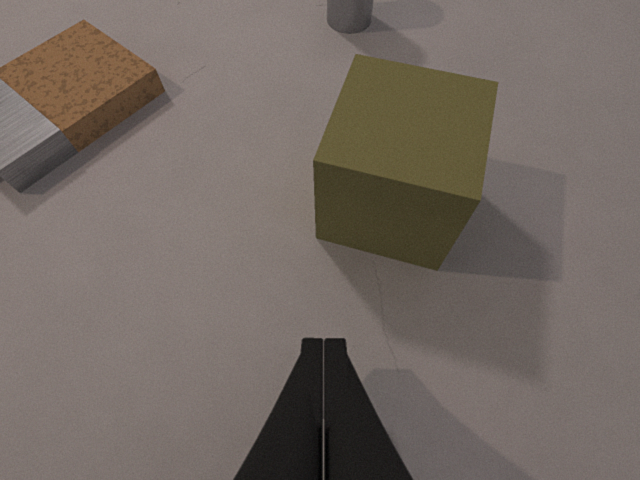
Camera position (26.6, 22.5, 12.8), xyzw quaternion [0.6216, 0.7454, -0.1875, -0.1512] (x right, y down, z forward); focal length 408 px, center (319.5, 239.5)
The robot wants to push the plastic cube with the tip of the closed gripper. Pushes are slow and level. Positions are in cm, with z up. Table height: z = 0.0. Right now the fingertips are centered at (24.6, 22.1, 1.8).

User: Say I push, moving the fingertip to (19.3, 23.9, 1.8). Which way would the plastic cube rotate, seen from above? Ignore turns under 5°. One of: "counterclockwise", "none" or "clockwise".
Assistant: counterclockwise

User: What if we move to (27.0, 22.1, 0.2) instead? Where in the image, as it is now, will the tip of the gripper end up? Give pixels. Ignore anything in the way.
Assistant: (308, 466)

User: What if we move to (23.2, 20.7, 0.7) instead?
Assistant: (286, 319)

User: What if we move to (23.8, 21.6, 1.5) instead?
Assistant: (310, 335)

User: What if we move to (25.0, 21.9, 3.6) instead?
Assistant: (313, 366)

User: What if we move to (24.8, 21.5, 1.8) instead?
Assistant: (298, 369)
